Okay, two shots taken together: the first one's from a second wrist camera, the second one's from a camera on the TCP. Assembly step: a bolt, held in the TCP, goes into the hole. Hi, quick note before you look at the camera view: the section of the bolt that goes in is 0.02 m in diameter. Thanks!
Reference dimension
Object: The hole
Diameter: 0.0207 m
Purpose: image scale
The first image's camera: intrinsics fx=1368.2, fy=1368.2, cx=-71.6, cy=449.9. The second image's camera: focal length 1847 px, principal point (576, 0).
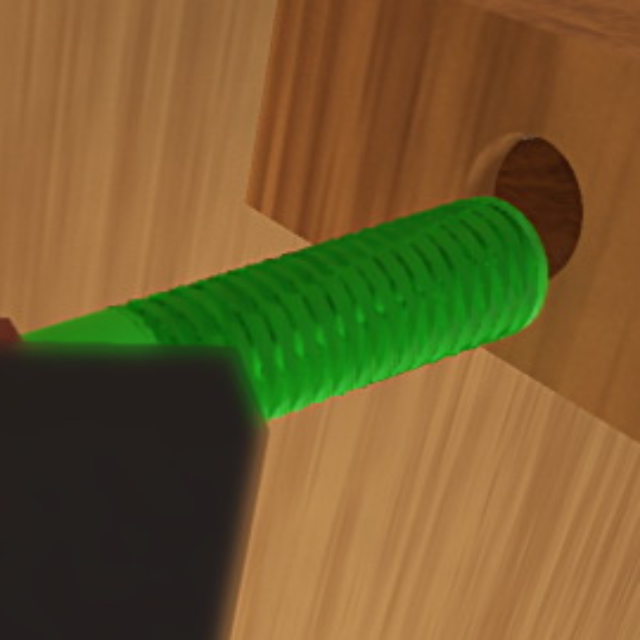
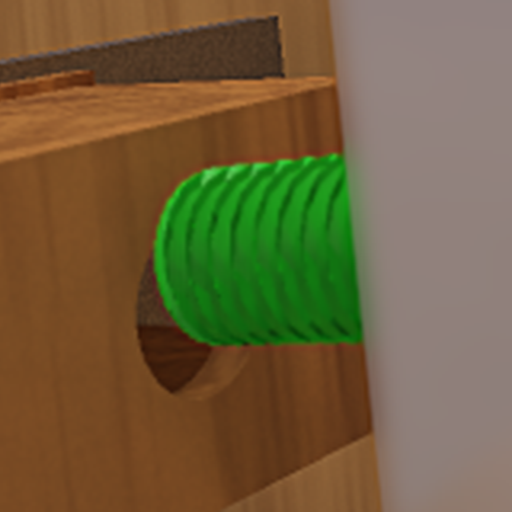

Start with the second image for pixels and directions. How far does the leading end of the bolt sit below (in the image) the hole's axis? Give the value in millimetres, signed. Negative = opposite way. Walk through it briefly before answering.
Leading end at (216, 256), hole at (201, 306)
Gap along the axis ≈ 5.1 mm
Pushed straight in, it lands at (181, 255)
Its miss has a component of 49.5 px toward the top of the picture
Scale that way ≈ 9.06 px/mm
Offset = 49.5 / 9.06 = 5.5 mm
Final answer: -5.5

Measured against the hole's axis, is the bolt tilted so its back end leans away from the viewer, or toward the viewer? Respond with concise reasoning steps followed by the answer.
Leading end at (216, 256)
10 mm back along its center line: (284, 252)
If it were straight, that would be at (287, 258)
The difference has a component of 3.7 px toward the viewer
At about 5.98 px/mm, that's 3.7 / 5.98 = 0.6 mm
Its back end leans asin(0.6 / 10) = 3° that way, so its leading end points away from the viewer
Final answer: toward

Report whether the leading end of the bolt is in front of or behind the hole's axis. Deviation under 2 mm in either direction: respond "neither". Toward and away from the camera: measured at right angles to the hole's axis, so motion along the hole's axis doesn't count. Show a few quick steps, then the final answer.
The second image: leading end at (216, 256), hole at (201, 306)
The first image: leading end at (492, 265), hole at (519, 210)
Let g be the gap along the axis, d the offset away from the second image's camera, and s the offset downward in the second image
s ≈ -5.5 mm
In the second image it looks 1.2 mm out along the axis: 0.75 g + 0.66 d + 0.01 s = 1.2
In the first image it looks 6.6 mm across the axis (down is positive): -0.7 d - 0.71 s = 6.6
Solving: g = 5.1 mm, d = -3.8 mm
Final answer: in front

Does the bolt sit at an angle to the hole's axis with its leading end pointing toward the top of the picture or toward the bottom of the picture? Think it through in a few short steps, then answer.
Leading end at (216, 256)
10 mm back along its center line: (284, 252)
If it were straight, that would be at (287, 258)
The difference has a component of 5.9 px toward the top of the picture
At about 9.45 px/mm, that's 5.9 / 9.45 = 0.6 mm
Its back end leans asin(0.6 / 10) = 3° that way, so its leading end points toward the bottom of the picture
Final answer: down

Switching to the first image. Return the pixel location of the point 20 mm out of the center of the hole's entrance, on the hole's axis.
(405, 232)

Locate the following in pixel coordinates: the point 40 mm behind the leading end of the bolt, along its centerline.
(256, 343)

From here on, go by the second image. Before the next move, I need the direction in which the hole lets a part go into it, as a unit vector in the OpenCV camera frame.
[-0.86, 0.05, 0.50]

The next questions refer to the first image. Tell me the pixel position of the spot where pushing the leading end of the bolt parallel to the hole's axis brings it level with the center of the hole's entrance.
(520, 259)

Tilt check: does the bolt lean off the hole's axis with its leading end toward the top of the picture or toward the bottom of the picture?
up

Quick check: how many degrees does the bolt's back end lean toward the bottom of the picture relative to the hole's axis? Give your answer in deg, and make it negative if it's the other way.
5
